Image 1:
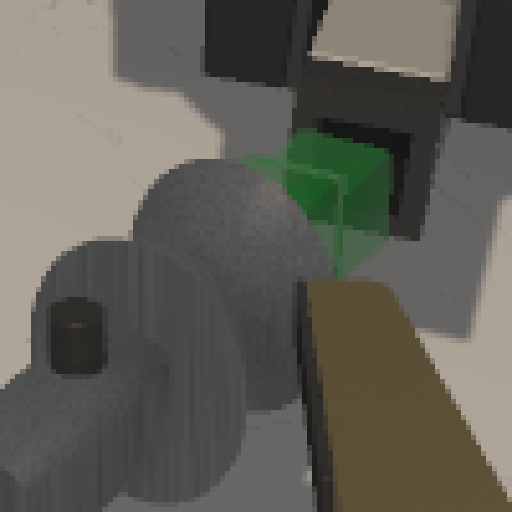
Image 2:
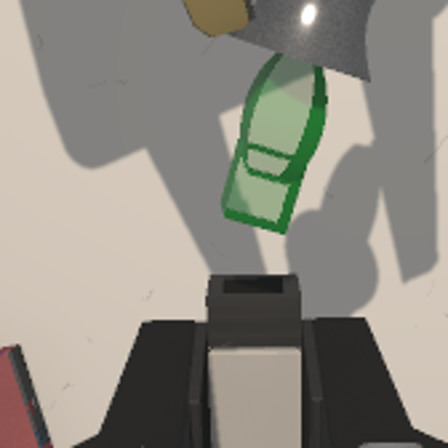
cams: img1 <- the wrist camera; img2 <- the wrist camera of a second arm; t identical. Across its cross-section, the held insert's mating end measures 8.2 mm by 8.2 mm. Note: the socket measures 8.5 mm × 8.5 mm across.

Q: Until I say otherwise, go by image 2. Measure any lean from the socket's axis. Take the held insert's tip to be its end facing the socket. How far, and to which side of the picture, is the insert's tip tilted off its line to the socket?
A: 18° to the left

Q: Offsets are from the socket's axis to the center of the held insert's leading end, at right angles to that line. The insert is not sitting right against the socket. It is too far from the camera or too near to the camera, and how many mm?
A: Too near to the camera, by 4 mm.

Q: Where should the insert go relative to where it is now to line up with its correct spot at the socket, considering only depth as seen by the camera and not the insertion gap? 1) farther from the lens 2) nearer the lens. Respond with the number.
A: 1

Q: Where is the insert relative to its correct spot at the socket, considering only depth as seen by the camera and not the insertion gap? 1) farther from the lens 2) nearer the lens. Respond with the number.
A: 2
